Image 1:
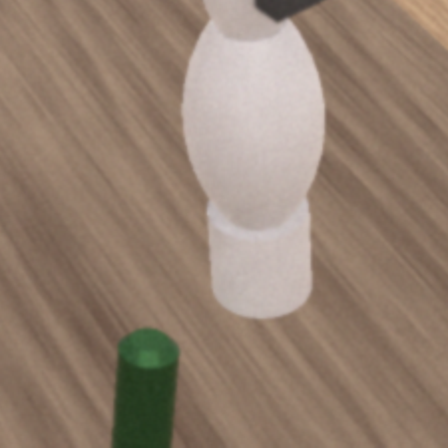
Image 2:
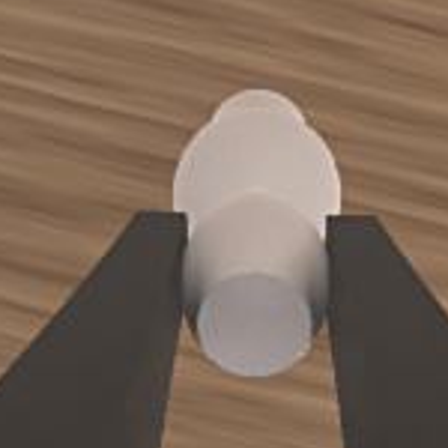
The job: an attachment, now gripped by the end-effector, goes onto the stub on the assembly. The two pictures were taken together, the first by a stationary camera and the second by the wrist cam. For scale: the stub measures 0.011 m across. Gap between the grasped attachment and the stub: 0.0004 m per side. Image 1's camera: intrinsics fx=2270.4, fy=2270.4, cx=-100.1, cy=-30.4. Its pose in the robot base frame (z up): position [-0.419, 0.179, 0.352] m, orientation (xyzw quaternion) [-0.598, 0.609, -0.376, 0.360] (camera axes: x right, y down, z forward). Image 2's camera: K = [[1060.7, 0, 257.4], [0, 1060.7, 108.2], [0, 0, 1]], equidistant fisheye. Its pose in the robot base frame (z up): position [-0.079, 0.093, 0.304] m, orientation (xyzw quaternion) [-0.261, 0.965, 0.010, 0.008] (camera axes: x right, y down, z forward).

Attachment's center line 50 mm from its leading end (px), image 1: (250, 63)
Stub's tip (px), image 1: (149, 339)
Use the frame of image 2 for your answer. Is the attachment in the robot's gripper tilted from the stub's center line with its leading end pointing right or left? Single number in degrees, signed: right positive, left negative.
-1
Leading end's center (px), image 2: (257, 137)
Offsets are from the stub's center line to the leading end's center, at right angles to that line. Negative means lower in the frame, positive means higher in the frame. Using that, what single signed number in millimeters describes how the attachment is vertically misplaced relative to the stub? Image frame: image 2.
+26.0 mm
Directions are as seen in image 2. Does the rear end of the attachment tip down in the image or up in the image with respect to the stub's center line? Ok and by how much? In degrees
Down, 10°
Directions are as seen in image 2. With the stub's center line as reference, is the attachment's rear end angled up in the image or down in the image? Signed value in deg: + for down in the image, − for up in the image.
10
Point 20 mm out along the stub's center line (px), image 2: (260, 299)
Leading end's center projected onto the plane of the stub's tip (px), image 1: (261, 293)
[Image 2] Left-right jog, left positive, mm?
-0.7 mm
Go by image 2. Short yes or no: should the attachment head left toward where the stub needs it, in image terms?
No
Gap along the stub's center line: 1.6 mm
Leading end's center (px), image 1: (261, 286)
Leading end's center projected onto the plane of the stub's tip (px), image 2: (258, 137)
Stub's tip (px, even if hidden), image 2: (261, 278)
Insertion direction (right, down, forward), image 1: [-0.01, 0.89, 0.46]
